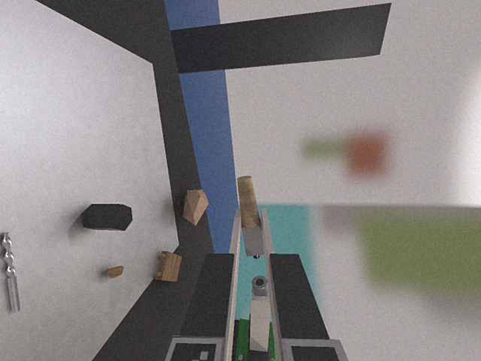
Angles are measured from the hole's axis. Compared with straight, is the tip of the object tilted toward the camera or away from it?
The tip is tilted 3° toward the camera.
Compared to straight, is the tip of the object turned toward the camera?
Yes
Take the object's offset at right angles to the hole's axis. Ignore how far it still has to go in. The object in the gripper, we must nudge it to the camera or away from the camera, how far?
To the camera, 16.3 mm.
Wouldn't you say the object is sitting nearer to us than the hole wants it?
No
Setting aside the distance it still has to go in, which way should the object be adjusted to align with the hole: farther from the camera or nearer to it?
Nearer
